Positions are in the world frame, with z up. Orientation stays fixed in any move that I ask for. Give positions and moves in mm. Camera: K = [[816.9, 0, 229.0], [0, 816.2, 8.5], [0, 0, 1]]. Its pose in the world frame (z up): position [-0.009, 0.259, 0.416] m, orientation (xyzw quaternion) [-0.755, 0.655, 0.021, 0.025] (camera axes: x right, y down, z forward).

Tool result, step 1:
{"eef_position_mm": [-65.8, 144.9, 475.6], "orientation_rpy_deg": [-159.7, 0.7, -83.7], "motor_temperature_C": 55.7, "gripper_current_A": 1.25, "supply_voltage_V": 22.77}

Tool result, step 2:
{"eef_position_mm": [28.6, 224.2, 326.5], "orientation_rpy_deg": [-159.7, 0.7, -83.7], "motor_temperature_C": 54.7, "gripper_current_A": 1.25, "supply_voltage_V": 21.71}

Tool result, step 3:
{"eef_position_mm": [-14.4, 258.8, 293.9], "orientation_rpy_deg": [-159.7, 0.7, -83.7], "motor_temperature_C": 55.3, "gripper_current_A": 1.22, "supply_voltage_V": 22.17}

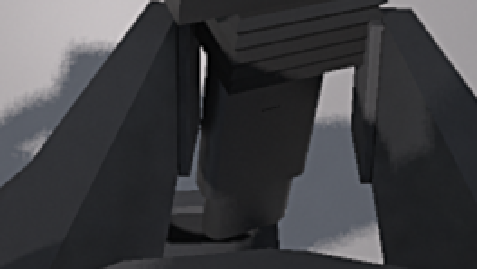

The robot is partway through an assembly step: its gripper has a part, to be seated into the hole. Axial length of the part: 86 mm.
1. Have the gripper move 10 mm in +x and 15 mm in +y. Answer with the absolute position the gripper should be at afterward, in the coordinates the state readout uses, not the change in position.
[-4.4, 273.8, 293.9]
